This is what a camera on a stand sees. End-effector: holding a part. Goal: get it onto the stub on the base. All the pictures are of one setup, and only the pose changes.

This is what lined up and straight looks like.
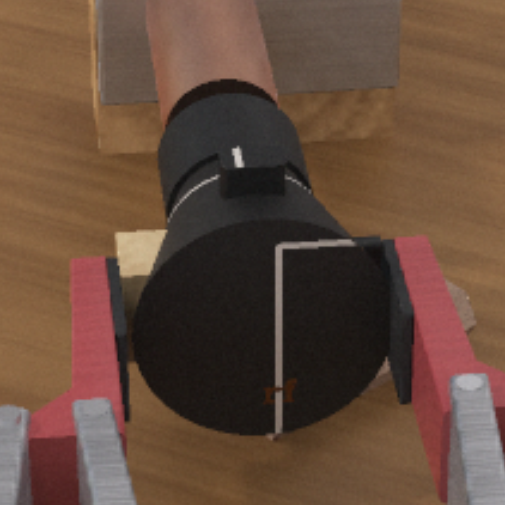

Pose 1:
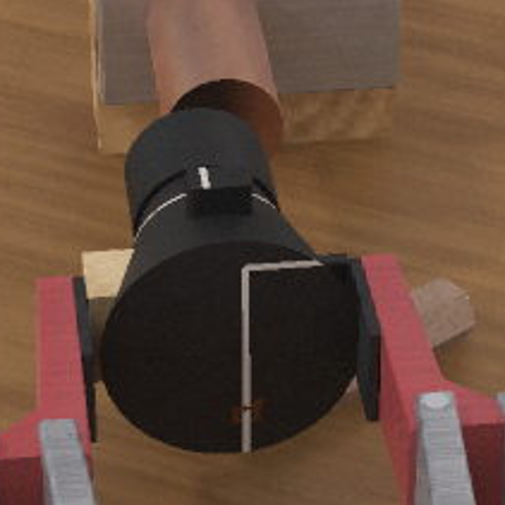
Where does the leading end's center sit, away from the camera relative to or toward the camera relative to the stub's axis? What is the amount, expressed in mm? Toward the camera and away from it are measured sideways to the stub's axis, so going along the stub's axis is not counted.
away, 1 mm
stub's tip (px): (224,130)

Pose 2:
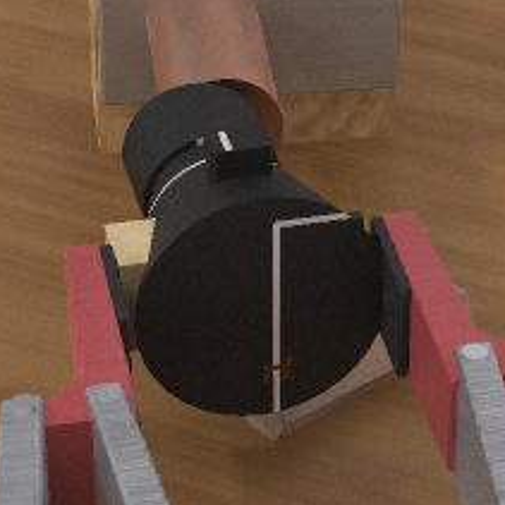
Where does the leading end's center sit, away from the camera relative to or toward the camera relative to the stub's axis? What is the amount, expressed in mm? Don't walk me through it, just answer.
0 mm
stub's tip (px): (224,130)
